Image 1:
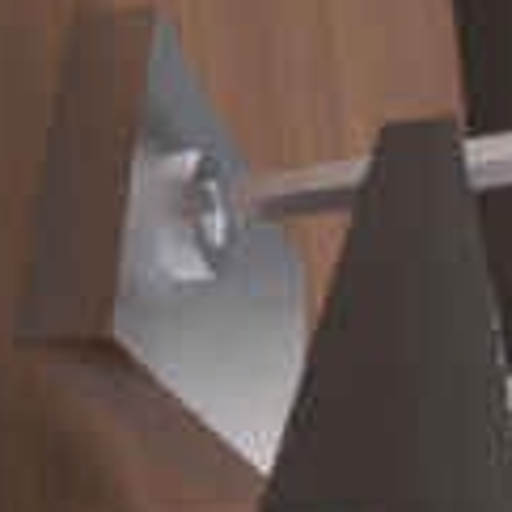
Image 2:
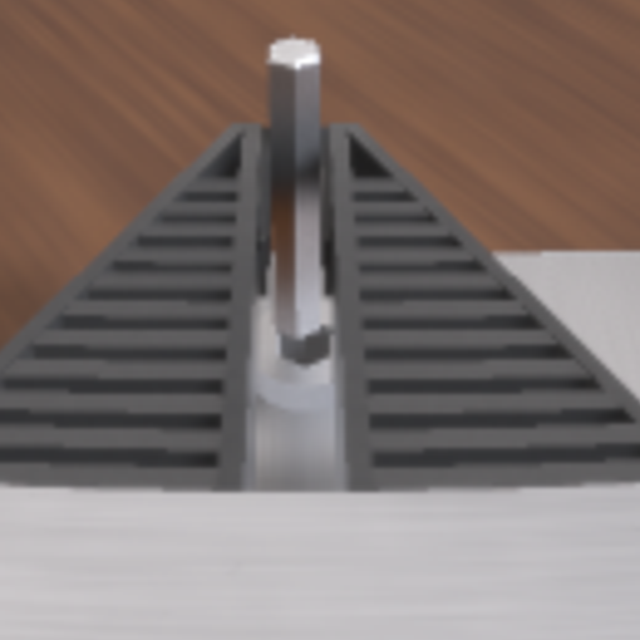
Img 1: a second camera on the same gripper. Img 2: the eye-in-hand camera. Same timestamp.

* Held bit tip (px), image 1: [231, 203]
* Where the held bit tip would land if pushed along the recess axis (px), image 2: [296, 338]
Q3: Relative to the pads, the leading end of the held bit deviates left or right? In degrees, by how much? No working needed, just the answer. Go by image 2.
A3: 0°
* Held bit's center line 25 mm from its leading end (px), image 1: [458, 167]
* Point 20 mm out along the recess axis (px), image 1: [392, 198]
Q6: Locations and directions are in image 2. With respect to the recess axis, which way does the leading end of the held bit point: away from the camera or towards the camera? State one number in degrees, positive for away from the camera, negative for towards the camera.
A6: -4
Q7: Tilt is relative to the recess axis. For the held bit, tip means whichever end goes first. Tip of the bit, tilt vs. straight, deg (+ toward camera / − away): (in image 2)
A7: 4°
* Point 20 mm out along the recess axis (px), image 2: [306, 210]
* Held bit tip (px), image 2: [296, 324]
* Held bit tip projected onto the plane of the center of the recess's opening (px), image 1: [210, 205]
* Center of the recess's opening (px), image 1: [213, 214]
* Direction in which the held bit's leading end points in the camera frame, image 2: [0.01, 0.84, 0.55]
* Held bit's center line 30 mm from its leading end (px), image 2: [294, 100]
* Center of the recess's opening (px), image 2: [305, 342]
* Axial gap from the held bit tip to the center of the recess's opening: 2.4 mm
